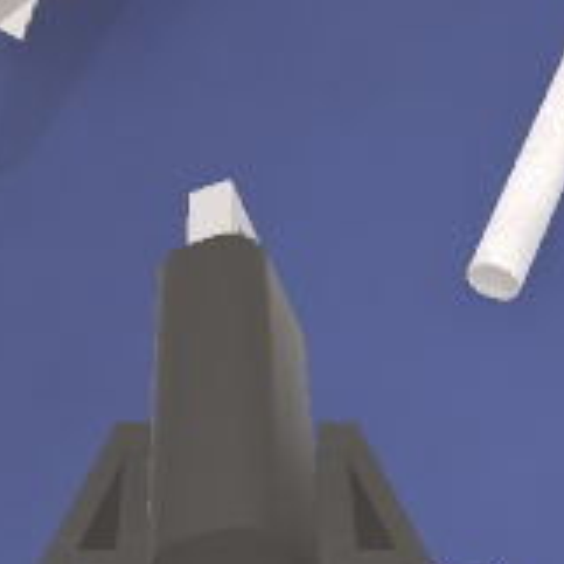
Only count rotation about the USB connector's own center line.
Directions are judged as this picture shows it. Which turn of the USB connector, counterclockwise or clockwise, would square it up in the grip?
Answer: Clockwise
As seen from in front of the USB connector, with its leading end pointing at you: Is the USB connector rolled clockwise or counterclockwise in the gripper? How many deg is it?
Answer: Clockwise, 21°
